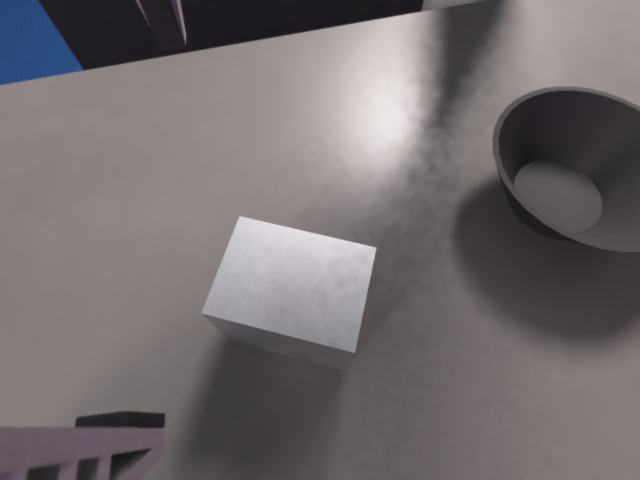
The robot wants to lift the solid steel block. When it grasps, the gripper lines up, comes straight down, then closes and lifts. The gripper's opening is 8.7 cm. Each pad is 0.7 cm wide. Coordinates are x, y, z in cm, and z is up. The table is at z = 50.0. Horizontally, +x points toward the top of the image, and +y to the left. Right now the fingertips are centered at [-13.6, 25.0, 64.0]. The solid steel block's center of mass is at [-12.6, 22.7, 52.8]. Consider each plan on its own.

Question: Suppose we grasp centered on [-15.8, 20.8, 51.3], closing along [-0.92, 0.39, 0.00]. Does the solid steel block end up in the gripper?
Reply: No

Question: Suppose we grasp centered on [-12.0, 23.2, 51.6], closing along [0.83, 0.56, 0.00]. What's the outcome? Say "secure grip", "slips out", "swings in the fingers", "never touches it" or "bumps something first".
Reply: bumps something first

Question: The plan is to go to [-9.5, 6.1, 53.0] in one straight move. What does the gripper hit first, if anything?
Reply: Nothing
